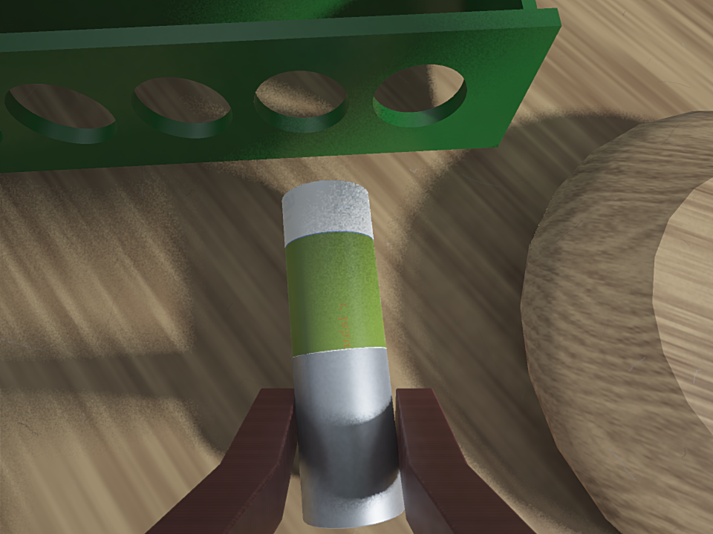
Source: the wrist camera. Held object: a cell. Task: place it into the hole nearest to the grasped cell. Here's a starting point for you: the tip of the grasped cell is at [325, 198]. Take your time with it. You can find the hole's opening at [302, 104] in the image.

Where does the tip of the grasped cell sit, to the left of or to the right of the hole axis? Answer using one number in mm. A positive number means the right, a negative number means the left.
4.8
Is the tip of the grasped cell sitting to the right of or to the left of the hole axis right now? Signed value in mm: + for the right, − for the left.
4.8
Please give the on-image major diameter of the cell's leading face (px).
86 px
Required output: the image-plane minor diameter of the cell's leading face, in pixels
35 px
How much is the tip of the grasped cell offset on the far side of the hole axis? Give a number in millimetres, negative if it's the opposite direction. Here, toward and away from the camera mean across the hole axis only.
8.3
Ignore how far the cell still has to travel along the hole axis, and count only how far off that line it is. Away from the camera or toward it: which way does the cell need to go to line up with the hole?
toward
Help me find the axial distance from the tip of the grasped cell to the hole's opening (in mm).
20.7 mm
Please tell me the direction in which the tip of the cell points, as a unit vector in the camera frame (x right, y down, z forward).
[-0.10, -0.96, 0.25]
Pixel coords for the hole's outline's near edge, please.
[299, 70]
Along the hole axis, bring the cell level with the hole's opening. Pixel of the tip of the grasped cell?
[322, 125]
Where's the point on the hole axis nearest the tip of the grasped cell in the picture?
[304, 181]
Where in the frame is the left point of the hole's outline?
[254, 105]
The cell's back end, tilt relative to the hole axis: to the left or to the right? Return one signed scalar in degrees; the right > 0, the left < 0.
3
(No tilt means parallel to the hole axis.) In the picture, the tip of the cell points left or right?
left
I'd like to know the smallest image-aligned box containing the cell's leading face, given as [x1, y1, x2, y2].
[281, 178, 367, 214]
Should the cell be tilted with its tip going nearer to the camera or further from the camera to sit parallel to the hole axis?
Further
